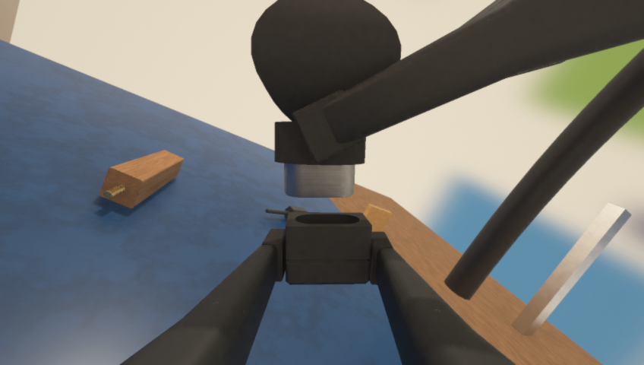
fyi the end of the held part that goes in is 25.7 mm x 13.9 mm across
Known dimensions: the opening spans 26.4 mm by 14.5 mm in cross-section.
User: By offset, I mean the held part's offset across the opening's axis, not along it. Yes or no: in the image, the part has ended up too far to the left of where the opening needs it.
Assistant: Yes
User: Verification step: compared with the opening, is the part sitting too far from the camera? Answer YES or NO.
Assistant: NO
